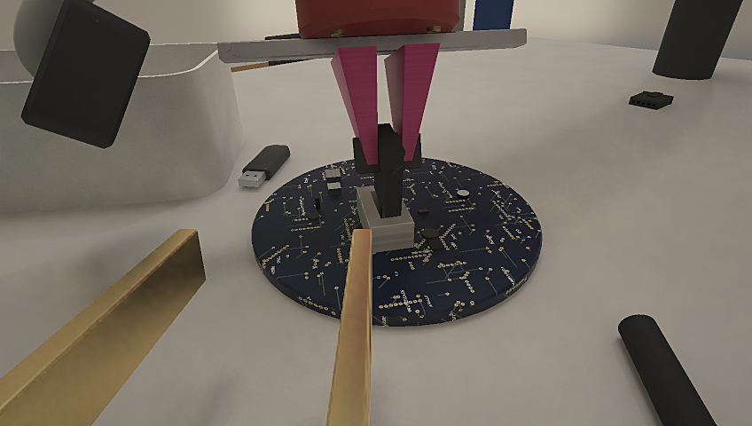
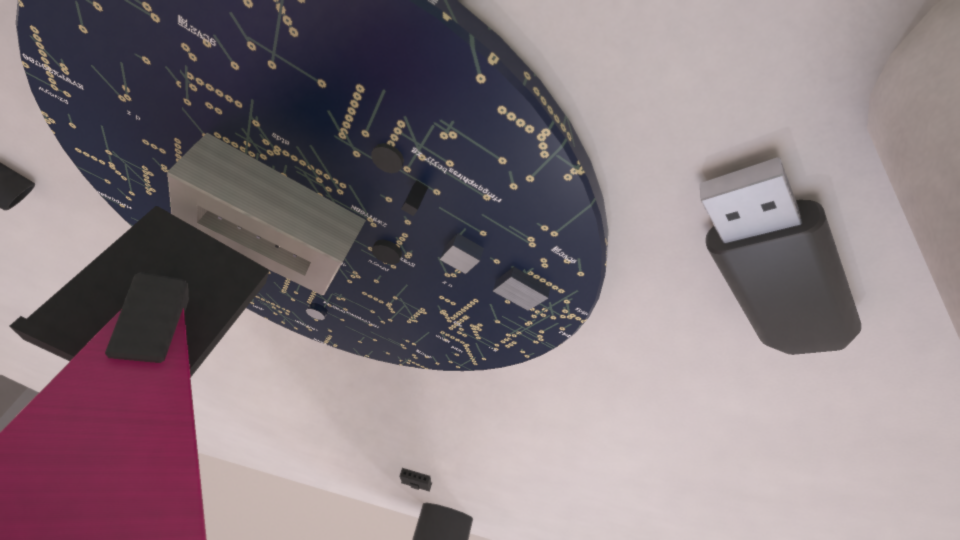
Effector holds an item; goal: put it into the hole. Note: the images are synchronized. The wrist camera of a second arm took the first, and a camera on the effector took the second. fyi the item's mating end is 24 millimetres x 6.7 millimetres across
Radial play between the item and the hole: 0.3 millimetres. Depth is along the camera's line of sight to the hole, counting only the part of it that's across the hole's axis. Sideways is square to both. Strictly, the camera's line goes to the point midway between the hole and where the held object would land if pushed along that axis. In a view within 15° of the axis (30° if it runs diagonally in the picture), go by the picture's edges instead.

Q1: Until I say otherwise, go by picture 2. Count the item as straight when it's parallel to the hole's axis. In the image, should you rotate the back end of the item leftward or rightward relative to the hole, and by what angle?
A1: Rightward, 4°
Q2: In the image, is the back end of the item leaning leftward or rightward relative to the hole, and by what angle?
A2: Leftward, 4°
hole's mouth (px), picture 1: [383, 203]
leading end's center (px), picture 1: [386, 200]
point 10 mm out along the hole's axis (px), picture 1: [382, 183]
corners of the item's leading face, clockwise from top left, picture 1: [373, 187], [388, 185], [401, 216], [385, 218]
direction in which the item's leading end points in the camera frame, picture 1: [0.00, 0.81, 0.59]
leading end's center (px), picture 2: [214, 245]
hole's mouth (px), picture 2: [254, 242]
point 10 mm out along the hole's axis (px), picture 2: [227, 278]
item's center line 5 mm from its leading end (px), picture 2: [198, 263]
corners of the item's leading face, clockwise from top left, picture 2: [156, 204], [270, 269], [266, 282], [159, 221]
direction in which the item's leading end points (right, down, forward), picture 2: [0.31, -0.74, 0.60]
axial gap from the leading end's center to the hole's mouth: 4.5 mm
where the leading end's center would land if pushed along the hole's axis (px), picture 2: [227, 230]
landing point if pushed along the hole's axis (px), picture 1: [386, 209]
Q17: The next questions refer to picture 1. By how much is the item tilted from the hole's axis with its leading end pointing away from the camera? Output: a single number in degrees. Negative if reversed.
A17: 4
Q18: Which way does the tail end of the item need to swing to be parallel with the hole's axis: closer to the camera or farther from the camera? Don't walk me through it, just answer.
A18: farther
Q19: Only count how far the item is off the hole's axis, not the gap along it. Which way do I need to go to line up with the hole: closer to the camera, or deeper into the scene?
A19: Deeper into the scene.
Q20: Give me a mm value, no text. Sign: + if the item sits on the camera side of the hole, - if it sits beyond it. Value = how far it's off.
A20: 5.7
